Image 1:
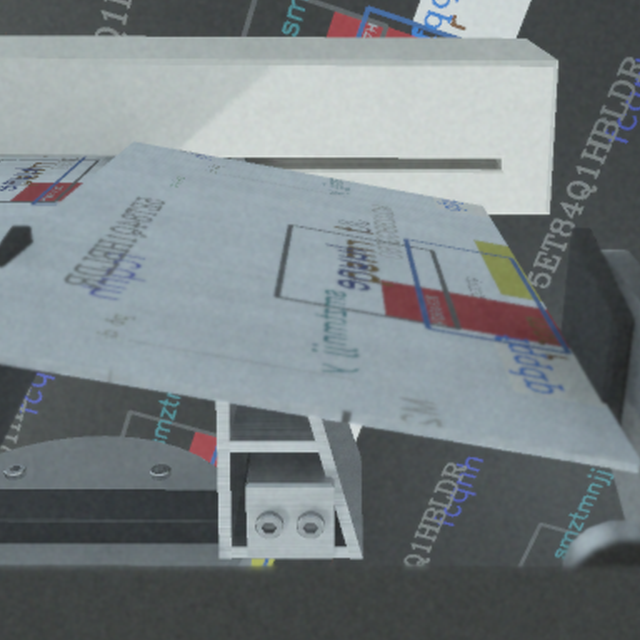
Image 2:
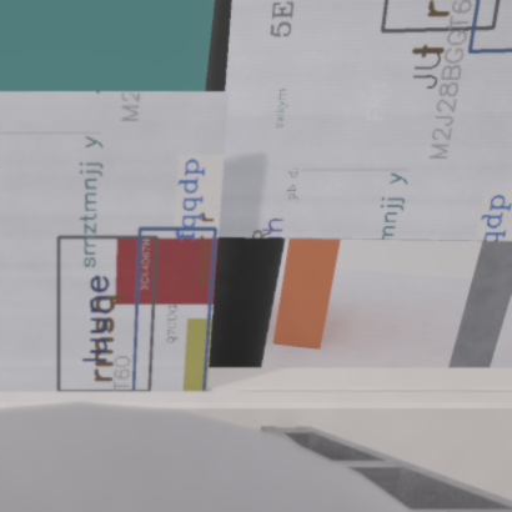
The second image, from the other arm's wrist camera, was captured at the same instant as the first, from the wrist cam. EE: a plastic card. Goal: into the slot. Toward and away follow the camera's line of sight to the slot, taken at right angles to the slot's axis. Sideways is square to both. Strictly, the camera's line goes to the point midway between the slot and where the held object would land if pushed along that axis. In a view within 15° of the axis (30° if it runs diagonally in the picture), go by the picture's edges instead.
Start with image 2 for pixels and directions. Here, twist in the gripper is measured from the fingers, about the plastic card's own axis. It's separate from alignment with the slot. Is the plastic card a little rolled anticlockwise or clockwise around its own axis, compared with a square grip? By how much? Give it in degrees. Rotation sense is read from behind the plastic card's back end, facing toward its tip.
clockwise, 10.5 degrees
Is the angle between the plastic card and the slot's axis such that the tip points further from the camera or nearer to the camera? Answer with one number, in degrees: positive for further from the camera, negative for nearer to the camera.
-2.9
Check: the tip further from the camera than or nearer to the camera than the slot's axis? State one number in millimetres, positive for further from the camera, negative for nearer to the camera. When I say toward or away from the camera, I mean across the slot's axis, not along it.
2
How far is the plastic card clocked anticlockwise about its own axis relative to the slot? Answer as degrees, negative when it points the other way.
-10.5
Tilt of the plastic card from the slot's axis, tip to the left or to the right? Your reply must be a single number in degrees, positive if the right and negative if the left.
0.5
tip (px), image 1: (309, 176)
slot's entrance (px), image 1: (348, 164)
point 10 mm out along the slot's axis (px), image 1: (348, 177)
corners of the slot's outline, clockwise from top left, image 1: (196, 157), (500, 158), (500, 170), (196, 169)
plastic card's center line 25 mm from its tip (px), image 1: (304, 213)
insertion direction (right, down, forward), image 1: [0.00, -0.27, 0.96]
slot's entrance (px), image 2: (382, 389)
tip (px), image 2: (363, 239)
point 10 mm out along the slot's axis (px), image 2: (390, 337)
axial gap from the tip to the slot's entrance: 27 mm
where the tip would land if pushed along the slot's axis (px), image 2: (343, 383)
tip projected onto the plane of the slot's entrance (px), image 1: (315, 139)
